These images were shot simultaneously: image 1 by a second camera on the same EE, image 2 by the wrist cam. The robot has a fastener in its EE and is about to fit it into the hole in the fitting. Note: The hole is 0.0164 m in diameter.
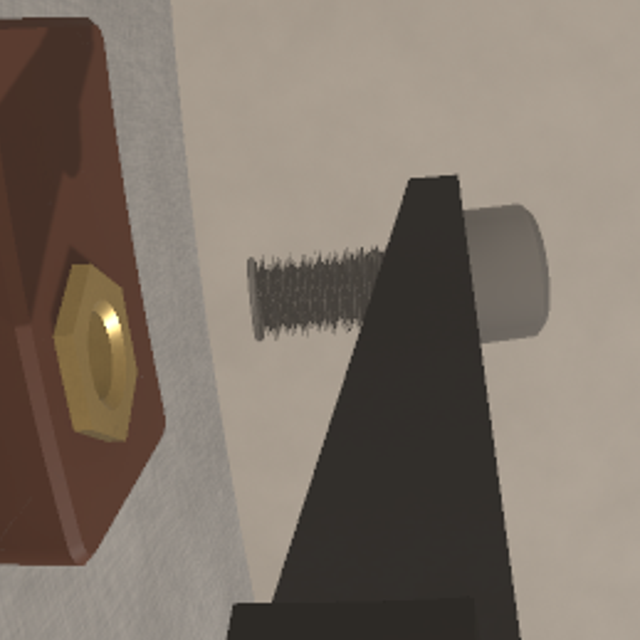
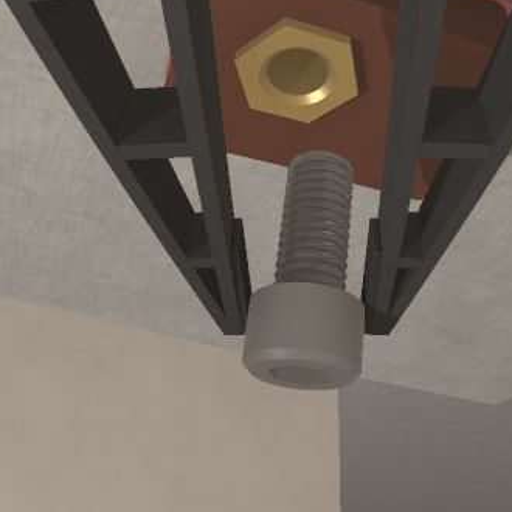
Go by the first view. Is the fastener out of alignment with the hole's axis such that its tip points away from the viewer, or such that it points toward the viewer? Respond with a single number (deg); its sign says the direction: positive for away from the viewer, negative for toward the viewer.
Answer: -8.2
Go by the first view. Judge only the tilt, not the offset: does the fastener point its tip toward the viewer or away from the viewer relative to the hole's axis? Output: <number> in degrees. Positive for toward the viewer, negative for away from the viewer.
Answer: 8.2
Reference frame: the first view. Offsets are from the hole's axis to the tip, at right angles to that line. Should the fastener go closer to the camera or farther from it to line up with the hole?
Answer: Closer
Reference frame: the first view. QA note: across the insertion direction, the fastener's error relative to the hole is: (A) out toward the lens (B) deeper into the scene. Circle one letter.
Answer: B
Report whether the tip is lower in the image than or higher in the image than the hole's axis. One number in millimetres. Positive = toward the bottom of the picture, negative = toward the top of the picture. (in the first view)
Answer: -8.1
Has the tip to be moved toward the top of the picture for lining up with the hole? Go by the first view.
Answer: No
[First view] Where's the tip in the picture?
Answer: (251, 299)
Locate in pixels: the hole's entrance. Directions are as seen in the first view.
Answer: (107, 354)
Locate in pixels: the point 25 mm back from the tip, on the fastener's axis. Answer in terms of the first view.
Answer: (390, 286)
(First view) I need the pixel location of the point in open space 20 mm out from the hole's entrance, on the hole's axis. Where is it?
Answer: (213, 348)
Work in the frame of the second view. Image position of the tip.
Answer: (321, 168)
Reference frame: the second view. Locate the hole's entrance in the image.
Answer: (297, 77)
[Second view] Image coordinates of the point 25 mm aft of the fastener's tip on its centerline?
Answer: (312, 260)
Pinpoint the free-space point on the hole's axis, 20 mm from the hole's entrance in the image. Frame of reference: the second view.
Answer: (296, 130)
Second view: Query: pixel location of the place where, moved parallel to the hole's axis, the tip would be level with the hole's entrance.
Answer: (320, 93)
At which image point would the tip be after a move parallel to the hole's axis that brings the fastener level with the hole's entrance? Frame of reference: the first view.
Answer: (105, 311)
